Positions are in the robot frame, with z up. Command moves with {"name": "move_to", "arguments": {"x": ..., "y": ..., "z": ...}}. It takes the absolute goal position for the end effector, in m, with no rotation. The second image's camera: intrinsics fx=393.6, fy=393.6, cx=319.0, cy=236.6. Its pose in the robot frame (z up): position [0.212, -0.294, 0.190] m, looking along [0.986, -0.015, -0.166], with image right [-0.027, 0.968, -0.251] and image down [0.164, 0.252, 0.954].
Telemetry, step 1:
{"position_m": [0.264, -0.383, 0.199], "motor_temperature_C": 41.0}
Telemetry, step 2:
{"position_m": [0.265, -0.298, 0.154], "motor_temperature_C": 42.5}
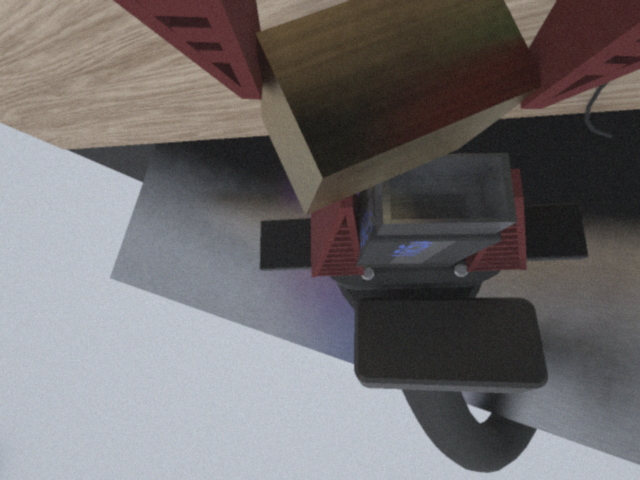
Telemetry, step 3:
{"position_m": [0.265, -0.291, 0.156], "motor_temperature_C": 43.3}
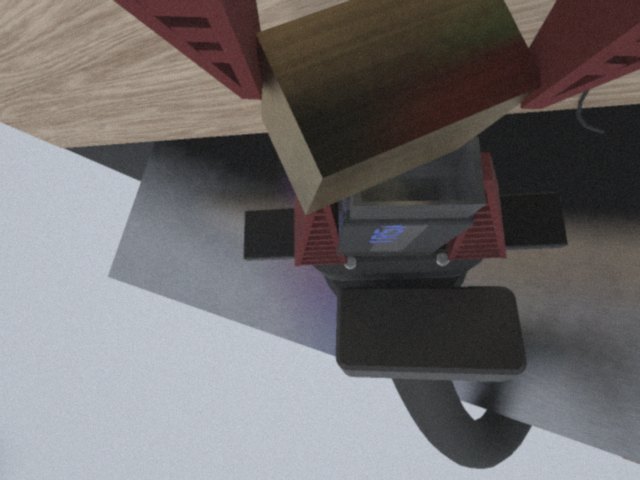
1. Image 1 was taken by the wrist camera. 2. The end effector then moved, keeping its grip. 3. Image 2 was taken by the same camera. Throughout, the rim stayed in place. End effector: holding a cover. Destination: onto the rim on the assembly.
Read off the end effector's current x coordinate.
0.265
